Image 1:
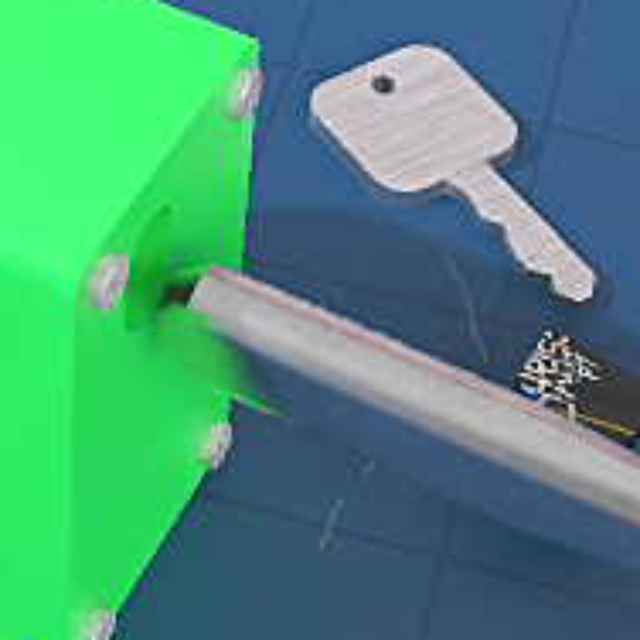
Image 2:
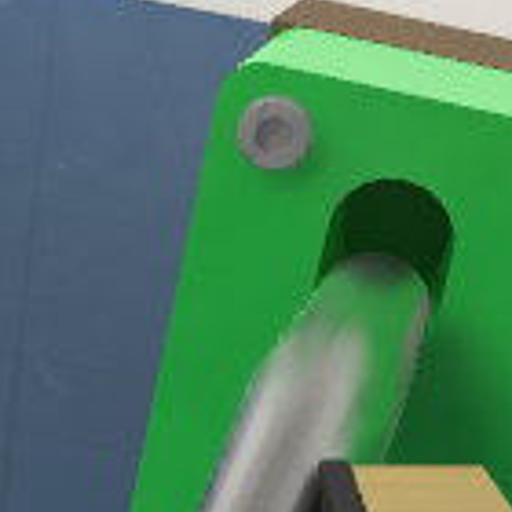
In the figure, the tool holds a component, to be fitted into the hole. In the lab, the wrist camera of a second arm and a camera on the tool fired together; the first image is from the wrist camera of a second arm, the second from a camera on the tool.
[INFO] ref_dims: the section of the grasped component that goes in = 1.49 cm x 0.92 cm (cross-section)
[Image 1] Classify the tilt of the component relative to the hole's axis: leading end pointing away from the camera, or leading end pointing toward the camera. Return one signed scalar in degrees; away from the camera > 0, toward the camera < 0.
3

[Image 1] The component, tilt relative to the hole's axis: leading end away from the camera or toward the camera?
away

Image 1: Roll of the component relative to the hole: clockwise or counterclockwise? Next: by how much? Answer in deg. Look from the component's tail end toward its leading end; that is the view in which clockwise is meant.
clockwise, 1°

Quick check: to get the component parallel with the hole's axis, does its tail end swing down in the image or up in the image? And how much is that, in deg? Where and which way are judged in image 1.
up, 1°

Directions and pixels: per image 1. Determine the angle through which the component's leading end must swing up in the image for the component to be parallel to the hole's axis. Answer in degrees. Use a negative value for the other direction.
-1

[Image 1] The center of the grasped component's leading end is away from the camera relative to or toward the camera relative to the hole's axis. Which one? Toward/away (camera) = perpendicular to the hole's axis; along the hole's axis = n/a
away

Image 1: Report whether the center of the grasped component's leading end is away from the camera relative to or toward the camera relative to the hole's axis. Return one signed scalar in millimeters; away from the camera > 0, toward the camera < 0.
3.6

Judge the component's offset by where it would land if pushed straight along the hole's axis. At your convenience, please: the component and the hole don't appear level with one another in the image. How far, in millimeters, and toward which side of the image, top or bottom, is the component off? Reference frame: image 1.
Toward the bottom, 2.7 mm
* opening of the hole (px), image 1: (148, 269)
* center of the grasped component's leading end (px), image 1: (171, 306)
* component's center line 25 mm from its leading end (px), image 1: (373, 396)
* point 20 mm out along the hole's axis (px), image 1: (312, 340)
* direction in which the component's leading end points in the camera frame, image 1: [-0.87, -0.33, 0.36]
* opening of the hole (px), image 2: (381, 274)
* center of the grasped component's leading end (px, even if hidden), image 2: (368, 333)
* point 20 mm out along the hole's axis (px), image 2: (367, 325)
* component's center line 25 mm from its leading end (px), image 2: (336, 395)
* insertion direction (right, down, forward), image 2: [0.18, -0.24, 0.95]
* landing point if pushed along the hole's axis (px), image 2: (370, 325)
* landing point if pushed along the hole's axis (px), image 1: (147, 295)

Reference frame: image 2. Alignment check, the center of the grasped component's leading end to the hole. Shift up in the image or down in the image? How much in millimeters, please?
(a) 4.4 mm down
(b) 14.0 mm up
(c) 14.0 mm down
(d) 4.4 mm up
d

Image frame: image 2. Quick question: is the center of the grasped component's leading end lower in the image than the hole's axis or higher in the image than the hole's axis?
lower
